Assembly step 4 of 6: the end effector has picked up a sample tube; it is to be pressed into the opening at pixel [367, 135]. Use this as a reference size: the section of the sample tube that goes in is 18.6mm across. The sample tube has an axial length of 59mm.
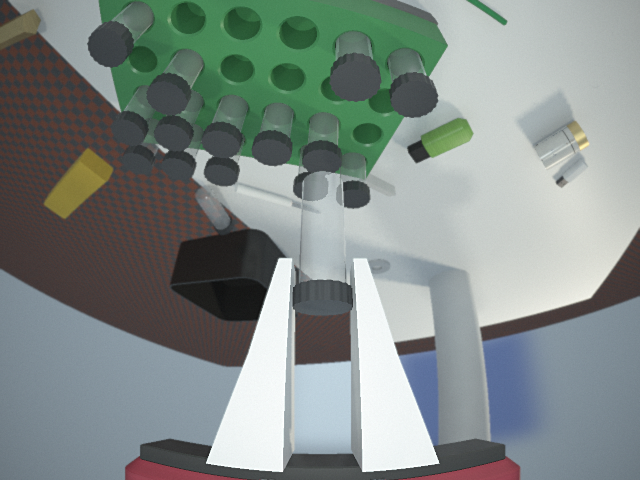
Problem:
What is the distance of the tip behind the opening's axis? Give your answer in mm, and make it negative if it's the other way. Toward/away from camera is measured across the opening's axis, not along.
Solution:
-32.6
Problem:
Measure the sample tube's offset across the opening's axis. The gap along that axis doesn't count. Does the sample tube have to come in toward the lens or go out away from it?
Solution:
out
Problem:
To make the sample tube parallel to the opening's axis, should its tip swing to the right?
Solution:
Yes
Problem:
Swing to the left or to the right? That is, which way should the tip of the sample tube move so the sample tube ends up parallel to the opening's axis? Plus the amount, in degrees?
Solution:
2° right
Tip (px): [322, 182]
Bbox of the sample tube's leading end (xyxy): [304, 171, 340, 193]
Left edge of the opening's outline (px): [352, 135]
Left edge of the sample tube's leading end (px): [304, 183]
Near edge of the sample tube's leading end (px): [321, 171]
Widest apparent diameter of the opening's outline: 29 px
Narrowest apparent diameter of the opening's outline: 21 px
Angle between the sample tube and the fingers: 0°
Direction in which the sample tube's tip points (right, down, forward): [0.00, -0.88, 0.47]
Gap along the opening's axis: 65.1 mm
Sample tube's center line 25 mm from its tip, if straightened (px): [320, 229]
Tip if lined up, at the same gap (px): [371, 218]
